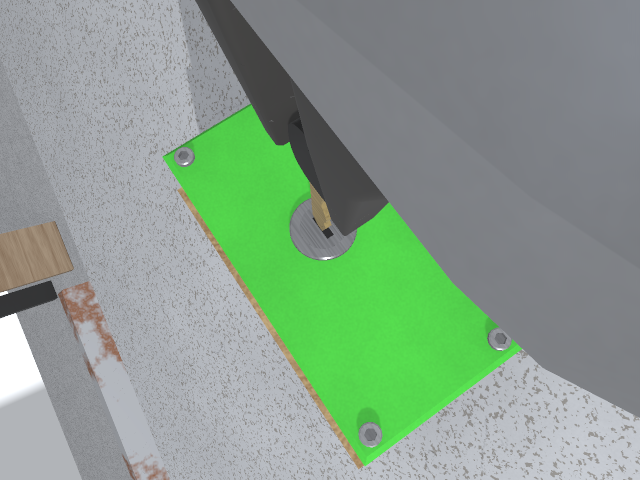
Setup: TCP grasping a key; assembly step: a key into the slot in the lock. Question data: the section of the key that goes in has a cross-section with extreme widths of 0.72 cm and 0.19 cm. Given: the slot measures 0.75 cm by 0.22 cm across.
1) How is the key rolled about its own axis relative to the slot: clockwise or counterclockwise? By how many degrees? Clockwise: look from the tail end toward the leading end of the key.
0°

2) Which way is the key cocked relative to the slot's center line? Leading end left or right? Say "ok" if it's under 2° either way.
ok

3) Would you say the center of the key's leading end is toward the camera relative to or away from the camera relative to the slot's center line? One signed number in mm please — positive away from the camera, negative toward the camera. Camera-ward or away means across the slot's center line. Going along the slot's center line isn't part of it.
0.0

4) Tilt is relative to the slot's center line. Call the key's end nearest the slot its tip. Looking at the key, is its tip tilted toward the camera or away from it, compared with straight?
toward
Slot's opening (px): (323, 226)
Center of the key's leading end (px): (322, 226)
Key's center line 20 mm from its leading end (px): (321, 195)
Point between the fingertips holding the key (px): (318, 173)
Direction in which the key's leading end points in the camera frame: [0.02, 0.35, 0.94]
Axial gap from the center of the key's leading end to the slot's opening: 0.2 mm
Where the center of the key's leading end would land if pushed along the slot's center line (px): (323, 226)
